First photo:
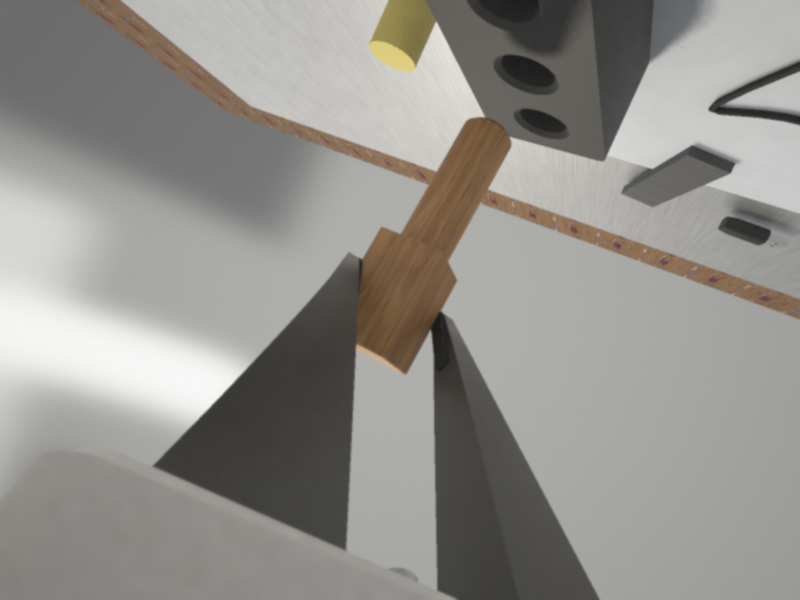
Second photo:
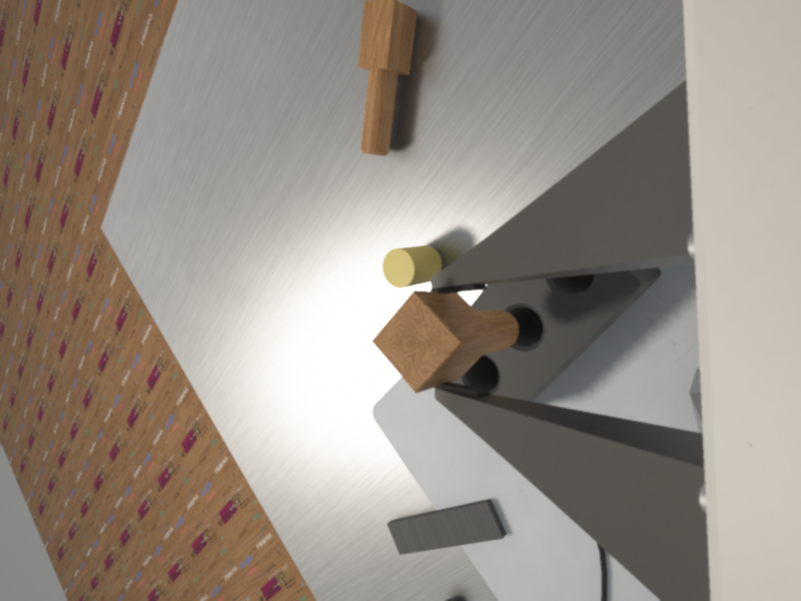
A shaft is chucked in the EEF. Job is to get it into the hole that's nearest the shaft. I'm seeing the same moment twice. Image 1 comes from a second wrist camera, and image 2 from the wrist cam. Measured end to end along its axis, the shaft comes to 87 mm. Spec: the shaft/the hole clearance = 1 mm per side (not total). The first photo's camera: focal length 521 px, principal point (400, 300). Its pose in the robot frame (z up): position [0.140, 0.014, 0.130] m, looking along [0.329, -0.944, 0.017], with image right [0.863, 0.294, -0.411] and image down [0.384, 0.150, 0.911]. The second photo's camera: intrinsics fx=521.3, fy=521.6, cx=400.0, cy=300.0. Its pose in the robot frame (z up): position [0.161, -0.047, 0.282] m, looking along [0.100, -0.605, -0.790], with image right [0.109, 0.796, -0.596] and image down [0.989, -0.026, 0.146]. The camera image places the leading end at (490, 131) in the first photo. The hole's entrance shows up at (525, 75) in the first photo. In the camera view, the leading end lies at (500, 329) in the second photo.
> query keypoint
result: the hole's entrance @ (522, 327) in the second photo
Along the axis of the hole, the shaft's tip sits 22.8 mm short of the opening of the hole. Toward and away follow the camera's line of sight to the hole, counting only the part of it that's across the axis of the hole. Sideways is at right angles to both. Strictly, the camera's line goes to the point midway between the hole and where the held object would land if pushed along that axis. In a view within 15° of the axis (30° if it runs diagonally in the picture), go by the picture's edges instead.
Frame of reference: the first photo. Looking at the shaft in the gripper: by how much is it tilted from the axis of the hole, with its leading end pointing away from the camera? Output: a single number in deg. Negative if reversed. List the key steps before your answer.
If it were straight, the shaft would be seen about 71° from end-on
It's seen about 60° from end-on
Its tail end leans 71 - 60 = 11° nearer to the camera, so its leading end points further from the camera
=> 11

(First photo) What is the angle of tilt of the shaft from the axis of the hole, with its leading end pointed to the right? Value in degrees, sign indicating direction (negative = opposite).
5

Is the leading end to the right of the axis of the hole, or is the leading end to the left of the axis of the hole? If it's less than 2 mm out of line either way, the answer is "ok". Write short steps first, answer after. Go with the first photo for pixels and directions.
Leading end at (490, 131), hole at (525, 75)
Gap along the axis ≈ 22.8 mm
Pushed straight in, it lands at (517, 70)
Its miss has a component of 9.4 px to the left
Scale that way ≈ 2.89 px/mm
Offset = 9.4 / 2.89 = 3.3 mm
=> left

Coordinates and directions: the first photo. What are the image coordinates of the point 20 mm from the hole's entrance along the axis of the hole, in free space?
(501, 128)

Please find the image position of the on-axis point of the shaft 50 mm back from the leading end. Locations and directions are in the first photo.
(421, 252)

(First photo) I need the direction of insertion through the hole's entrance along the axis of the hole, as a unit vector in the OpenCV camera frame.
[0.41, -0.91, -0.02]

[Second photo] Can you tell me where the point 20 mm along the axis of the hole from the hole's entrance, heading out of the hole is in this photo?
(504, 335)

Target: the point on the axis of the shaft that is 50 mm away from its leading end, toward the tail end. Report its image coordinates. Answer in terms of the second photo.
(459, 335)

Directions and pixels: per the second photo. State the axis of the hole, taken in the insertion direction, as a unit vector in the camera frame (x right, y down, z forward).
[0.60, -0.15, 0.79]

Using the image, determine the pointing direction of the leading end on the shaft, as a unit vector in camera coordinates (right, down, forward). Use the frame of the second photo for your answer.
[0.48, 0.01, 0.88]

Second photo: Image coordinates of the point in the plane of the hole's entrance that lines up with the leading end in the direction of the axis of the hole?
(521, 320)

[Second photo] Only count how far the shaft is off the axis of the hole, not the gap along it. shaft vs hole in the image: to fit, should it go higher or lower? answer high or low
low
